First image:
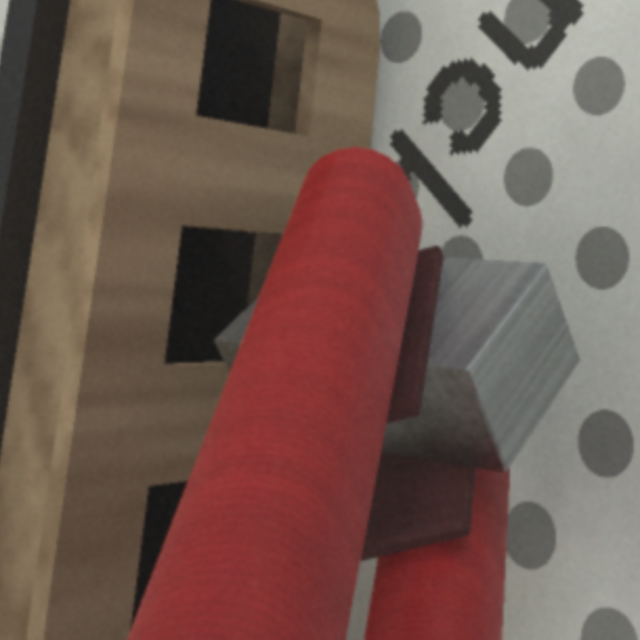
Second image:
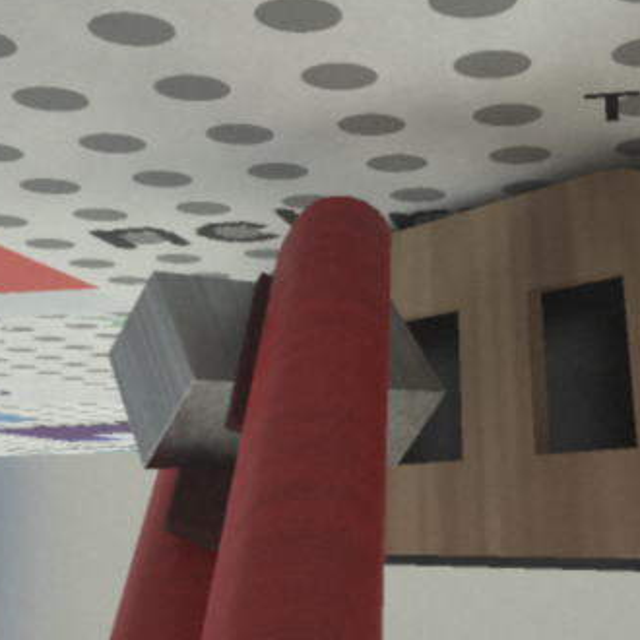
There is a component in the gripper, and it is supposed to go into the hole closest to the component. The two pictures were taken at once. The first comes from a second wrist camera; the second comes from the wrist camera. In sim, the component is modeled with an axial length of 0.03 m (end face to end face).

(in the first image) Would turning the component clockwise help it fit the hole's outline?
Yes.
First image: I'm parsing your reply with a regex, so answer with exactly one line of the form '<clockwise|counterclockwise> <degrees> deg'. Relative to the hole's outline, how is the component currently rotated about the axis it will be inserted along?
counterclockwise 39 deg
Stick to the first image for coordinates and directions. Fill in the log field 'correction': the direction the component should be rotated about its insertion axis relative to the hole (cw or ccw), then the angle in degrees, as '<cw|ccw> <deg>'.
cw 39
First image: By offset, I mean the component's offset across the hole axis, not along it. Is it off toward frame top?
No
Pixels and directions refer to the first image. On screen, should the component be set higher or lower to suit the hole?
higher
